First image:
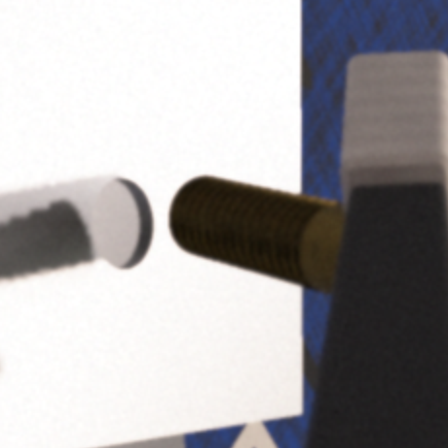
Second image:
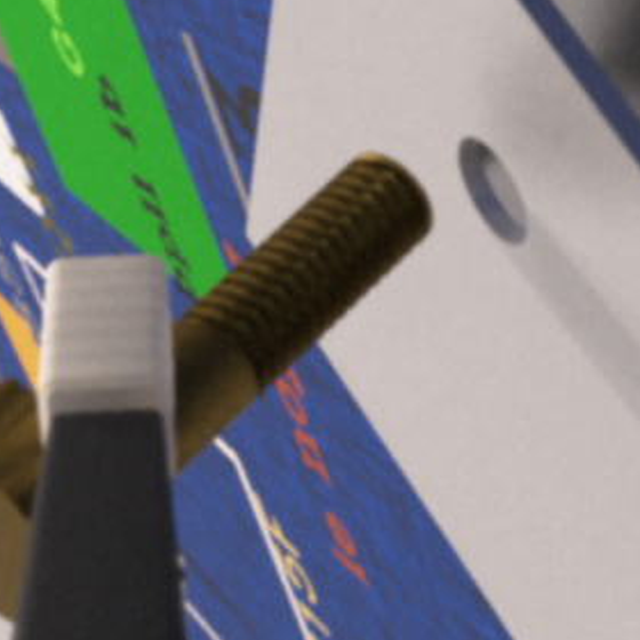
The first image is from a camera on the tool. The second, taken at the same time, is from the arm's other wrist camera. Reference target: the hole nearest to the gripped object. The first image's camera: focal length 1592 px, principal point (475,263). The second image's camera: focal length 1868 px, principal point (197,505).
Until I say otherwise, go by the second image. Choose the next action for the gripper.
Swing the gripped object's rear end 12° toward the top of the picture and 15° to the far side, pivoting on its tip. Shift the gripped object 3 mm toward the bottom of the picture and 2 mm to the near side. Then slide it straight in.
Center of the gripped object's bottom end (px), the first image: (201,215)
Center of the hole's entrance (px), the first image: (124,224)
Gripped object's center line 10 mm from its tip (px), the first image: (266,231)
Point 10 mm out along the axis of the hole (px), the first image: (210,222)
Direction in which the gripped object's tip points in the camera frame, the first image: [-0.70, -0.17, 0.70]
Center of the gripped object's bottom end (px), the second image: (393,195)
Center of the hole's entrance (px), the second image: (492,191)
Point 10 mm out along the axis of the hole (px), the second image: (375,256)
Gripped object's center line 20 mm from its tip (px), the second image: (210,365)
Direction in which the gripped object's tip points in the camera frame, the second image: [0.66, -0.64, 0.39]
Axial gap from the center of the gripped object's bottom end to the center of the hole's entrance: 6 mm
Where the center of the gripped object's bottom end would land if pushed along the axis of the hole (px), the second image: (462,157)
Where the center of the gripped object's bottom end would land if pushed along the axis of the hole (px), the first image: (149,216)

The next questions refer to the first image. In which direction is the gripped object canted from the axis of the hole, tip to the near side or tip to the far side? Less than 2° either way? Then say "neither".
Far side

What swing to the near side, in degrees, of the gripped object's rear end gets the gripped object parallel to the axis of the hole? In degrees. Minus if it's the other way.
-17

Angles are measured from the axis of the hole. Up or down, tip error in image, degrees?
Up 9°
